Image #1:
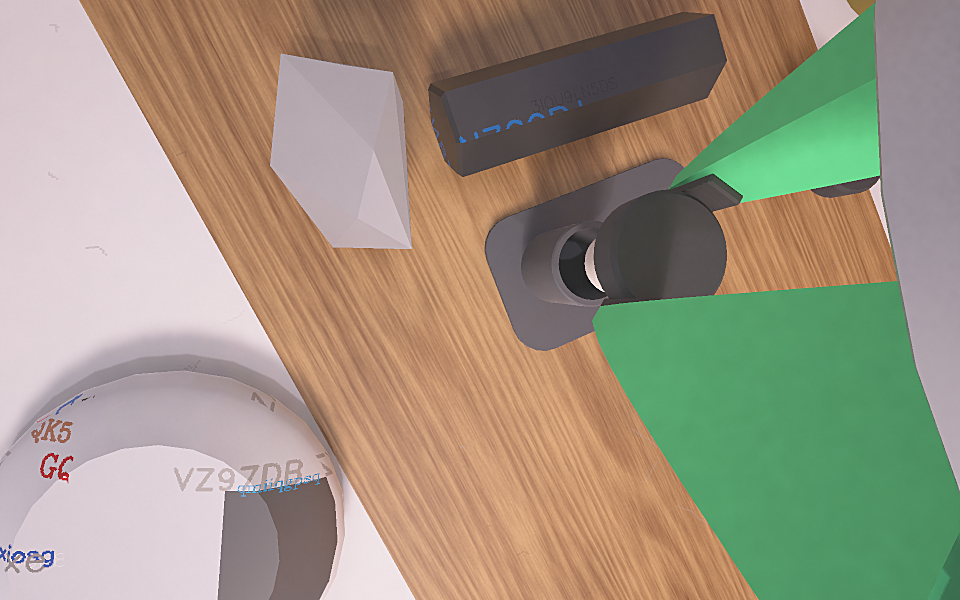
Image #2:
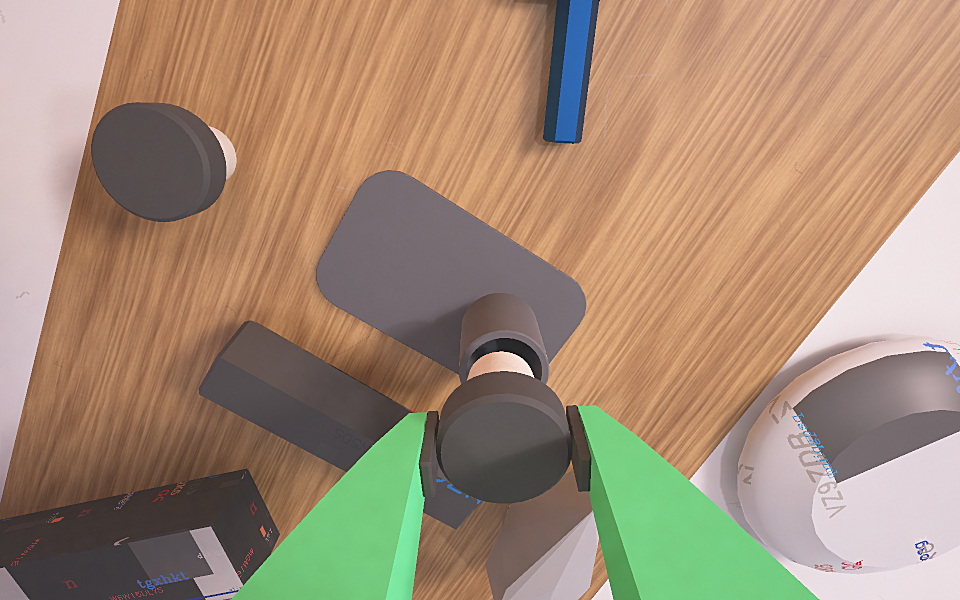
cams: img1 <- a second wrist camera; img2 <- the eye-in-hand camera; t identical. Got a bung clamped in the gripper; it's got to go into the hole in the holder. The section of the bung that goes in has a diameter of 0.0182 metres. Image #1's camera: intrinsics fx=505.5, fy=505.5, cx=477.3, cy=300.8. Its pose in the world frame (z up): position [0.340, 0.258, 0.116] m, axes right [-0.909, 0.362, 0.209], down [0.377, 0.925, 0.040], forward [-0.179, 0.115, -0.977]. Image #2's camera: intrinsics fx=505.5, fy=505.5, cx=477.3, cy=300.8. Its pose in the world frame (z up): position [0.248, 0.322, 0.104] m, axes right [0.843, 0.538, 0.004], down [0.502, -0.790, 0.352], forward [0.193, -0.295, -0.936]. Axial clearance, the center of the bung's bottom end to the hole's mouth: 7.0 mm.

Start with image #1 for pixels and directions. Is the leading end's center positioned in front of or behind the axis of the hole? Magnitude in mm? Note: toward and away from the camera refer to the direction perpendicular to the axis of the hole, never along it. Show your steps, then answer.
Image #1: leading end at (613, 263), hole at (592, 263)
Image #2: leading end at (500, 380), hole at (504, 372)
Let g be the gap along the axis, d the offset away from image #1's camera, and s the offset downward in image #1
s ≈ 0.2 mm
In image #1 it looks 5.0 mm out along the axis: 0.42 g + 0.91 d = 5.0
In image #2 it looks 1.7 mm out along the axis: 0.48 g - 0.73 d - 0.48 s = 1.7
Solving: g = 7.1 mm, d = 2.2 mm
Final answer: 2.2 mm behind
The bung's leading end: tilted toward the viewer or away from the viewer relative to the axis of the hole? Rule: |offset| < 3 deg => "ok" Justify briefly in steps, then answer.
If it were straight, the bung would be seen about 27° from end-on
It's seen about 26° from end-on
Its rear end leans 27 - 26 = 1° toward the viewer, so its leading end points away from the viewer
Final answer: ok
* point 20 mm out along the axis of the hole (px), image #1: (631, 260)
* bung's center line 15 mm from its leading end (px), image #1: (644, 258)
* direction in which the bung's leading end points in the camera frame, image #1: [-0.19, 0.00, 0.98]
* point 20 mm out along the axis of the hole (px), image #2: (509, 418)
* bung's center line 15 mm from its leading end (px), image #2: (502, 419)
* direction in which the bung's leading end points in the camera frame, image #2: [0.02, -0.39, 0.92]
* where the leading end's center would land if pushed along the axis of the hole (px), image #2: (499, 365)
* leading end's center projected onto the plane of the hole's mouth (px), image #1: (600, 264)
